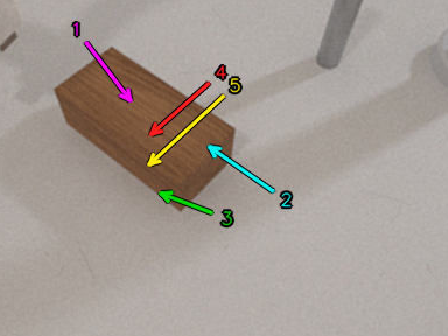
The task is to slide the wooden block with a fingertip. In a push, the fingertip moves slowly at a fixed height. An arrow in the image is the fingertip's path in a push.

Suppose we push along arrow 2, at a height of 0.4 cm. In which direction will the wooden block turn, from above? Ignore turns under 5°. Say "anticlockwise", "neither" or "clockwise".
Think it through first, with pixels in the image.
The push goes from (272, 191) to (209, 147).
In the image, it goes mostly left.
The center of mass is at (144, 125). Projected to the push's height, it's at (146, 138).
The push's line passes above the center of mass.
Pushing left, above the center of mass, turns it counterclockwise.
Answer: anticlockwise
